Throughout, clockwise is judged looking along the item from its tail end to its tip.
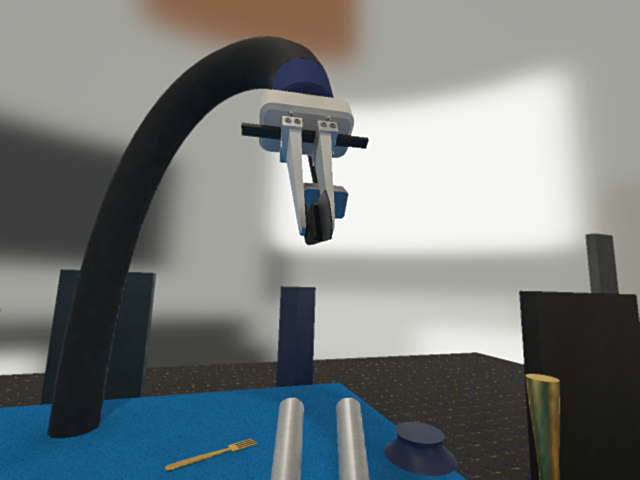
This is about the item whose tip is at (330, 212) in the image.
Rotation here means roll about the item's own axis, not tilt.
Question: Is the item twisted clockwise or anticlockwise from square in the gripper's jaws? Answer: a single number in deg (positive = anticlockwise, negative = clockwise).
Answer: -10

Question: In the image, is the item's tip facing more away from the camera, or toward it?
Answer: toward

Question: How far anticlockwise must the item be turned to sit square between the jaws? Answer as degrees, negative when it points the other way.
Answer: 10
